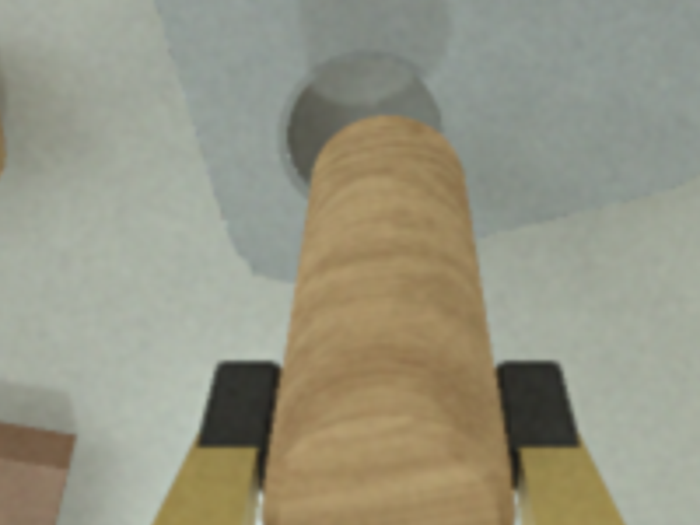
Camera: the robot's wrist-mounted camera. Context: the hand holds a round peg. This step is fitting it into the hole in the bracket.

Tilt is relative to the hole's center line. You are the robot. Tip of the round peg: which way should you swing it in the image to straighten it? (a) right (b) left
b
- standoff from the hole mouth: 0.0220 m

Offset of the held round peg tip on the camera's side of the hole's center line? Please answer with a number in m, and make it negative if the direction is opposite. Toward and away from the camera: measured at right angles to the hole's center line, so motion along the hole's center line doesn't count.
-0.0021
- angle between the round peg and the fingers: 0°
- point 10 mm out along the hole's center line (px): (372, 154)
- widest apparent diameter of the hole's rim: 157 px
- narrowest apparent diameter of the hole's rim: 148 px
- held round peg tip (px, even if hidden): (388, 183)
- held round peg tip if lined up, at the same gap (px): (380, 175)
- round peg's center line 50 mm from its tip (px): (388, 330)
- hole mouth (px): (366, 138)
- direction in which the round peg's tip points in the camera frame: [0.00, -0.49, 0.87]
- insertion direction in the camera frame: [-0.14, -0.43, 0.89]

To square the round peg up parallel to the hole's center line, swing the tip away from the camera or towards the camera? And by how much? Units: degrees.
away, 1°
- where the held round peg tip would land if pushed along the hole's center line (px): (373, 145)
